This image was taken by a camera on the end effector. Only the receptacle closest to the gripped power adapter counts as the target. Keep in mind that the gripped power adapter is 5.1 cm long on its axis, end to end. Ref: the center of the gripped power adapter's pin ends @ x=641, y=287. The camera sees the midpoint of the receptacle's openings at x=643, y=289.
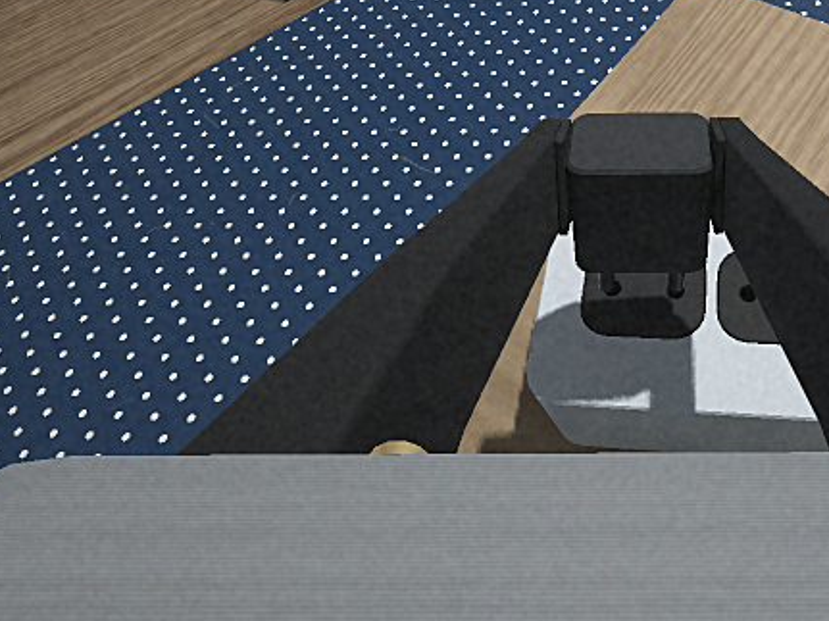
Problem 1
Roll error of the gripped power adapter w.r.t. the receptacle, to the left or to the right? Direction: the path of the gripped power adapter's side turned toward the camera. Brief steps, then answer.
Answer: Across its tip, its midline runs from x=599, y=287 to x=683, y=286
Matched to the receptacle, that would run from x=600, y=284 to x=683, y=290
So it's rolled about 6° to the right
So: Right

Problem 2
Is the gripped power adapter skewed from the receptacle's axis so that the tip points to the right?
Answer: No

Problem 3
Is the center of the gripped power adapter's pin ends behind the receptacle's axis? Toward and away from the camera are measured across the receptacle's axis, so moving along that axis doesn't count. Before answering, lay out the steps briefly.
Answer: Tip at x=641, y=287, receptacle at x=643, y=289
Gap along the axis ≈ 15.7 mm
Pushed straight in, it lands at x=646, y=310
Its miss has a component of 20.8 px toward the viewer
Scale that way ≈ 3.11 px/mm
Offset = 20.8 / 3.11 = 6.7 mm
So: No

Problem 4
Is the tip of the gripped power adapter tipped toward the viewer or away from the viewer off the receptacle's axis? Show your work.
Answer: If it were straight, the gripped power adapter would be seen about 26° from end-on
It's seen about 41° from end-on
Its upper end leans 41 - 26 = 15° away from the viewer, so its tip points toward the viewer
So: Toward
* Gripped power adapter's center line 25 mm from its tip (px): x=640, y=220
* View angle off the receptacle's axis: 26°
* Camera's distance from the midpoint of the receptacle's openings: 20.7 cm
